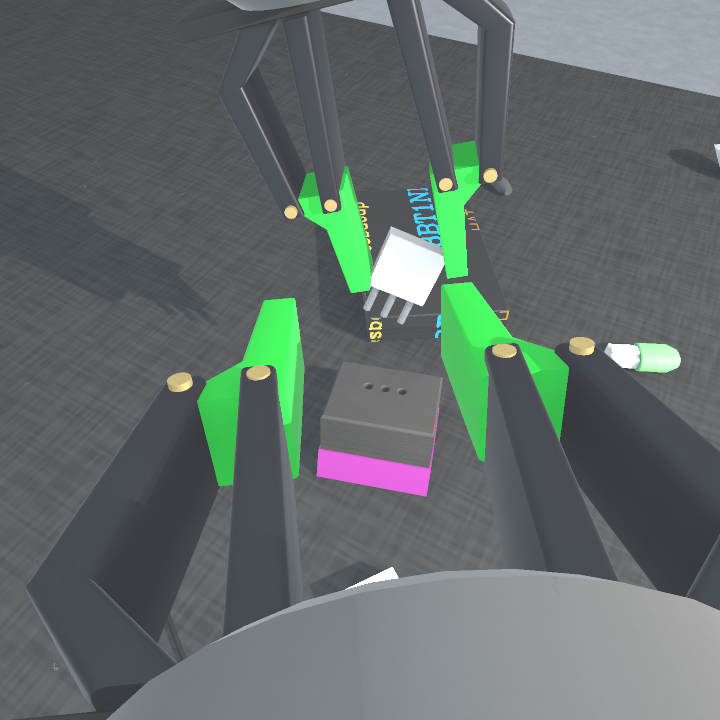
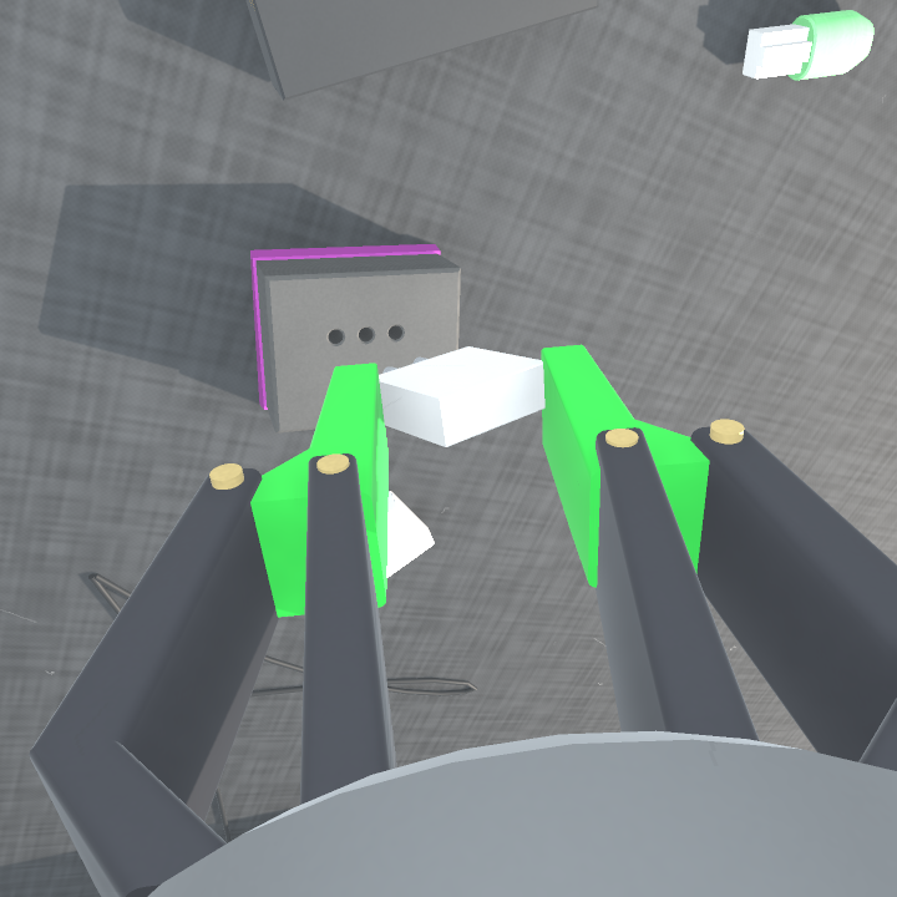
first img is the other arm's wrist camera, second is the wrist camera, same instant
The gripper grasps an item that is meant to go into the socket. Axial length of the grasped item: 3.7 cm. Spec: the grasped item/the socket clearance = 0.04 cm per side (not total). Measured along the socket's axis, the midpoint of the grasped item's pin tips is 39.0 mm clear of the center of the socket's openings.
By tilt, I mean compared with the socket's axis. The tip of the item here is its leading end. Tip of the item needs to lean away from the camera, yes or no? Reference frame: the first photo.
Yes

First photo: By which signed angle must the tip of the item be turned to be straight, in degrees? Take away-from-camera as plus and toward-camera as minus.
+5.8°

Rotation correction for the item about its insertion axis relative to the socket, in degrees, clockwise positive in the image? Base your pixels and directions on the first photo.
+6.5

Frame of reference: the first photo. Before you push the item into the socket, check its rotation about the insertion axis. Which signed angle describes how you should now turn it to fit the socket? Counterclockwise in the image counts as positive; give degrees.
-6.5°

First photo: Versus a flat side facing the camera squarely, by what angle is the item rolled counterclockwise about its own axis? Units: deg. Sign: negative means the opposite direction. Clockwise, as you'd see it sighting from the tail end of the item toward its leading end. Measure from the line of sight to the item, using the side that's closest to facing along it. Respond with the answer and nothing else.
10.4

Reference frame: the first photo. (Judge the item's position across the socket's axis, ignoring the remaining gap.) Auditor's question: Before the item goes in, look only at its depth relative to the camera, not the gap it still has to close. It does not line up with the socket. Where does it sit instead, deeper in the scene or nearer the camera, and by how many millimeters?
Deeper in the scene, 3 mm

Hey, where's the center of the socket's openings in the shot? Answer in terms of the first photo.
(385,388)

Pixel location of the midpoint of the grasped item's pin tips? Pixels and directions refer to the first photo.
(383,315)

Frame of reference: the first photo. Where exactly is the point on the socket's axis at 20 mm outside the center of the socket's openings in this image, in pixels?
(388,355)

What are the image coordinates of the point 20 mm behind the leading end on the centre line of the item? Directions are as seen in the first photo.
(402,276)

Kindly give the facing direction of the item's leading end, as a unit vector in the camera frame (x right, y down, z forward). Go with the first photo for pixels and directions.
[-0.37, 0.77, 0.52]

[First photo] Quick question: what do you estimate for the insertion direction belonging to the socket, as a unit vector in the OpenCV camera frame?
[-0.04, 0.79, 0.62]

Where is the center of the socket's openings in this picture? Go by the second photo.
(366,335)

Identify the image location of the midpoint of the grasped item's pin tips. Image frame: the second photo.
(388,373)

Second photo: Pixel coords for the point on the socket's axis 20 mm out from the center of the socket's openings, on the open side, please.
(385,357)

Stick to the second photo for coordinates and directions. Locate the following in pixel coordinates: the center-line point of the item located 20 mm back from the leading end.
(443,388)

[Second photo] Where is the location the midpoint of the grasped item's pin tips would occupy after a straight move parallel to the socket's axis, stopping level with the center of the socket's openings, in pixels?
(350,326)

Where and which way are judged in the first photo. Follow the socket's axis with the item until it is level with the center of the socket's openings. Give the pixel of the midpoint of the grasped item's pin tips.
(377,383)

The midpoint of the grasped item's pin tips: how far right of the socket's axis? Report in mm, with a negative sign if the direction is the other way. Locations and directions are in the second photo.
-4

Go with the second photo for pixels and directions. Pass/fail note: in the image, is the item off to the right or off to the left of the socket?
Off to the left
